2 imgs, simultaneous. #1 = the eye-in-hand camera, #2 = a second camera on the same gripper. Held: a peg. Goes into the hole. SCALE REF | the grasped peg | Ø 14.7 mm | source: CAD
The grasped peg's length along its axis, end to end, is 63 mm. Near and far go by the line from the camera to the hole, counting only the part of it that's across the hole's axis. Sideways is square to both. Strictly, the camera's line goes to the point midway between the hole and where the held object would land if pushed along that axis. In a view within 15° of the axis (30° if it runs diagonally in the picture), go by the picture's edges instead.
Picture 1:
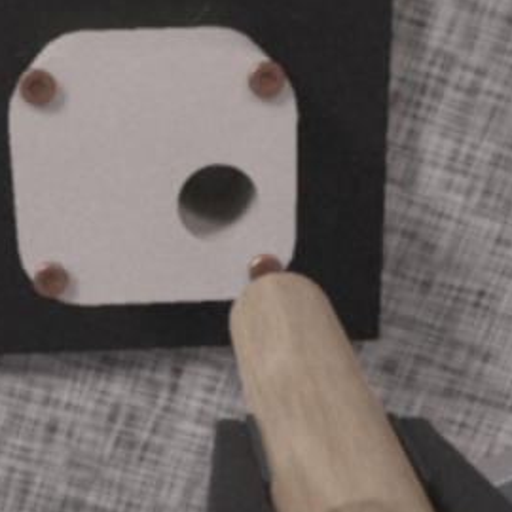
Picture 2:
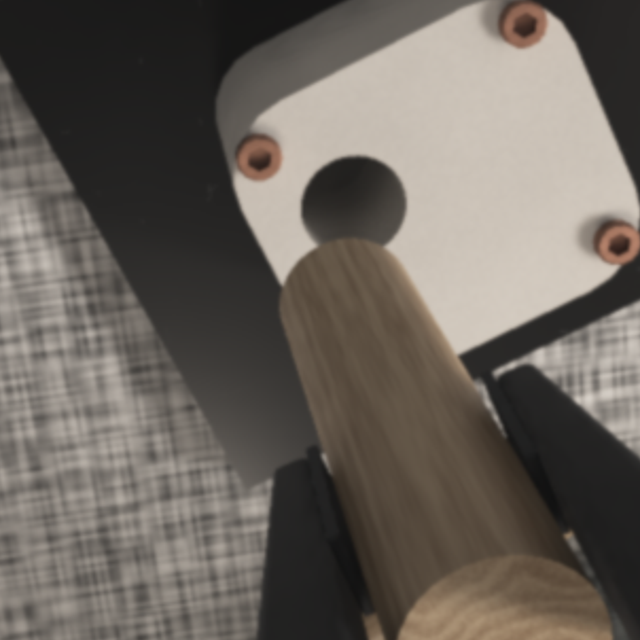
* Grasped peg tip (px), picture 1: [280, 320]
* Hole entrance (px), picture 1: [218, 204]
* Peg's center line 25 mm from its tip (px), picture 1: [306, 392]
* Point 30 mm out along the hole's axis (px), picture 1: [232, 253]
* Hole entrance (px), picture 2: [353, 207]
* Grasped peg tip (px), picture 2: [346, 301]
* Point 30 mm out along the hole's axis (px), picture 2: [393, 282]
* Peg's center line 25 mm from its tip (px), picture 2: [391, 402]
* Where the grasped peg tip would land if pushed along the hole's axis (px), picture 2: [298, 187]
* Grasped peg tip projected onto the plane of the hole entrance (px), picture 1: [249, 235]
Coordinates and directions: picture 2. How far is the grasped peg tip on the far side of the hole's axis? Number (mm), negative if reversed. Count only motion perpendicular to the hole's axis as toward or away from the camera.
-6.1
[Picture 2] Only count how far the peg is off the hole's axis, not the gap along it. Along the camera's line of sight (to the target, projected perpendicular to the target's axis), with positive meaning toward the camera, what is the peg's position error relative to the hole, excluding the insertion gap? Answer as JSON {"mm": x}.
{"mm": 6.1}
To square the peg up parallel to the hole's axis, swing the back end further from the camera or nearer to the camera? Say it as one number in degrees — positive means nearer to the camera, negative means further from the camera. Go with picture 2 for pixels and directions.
0.7
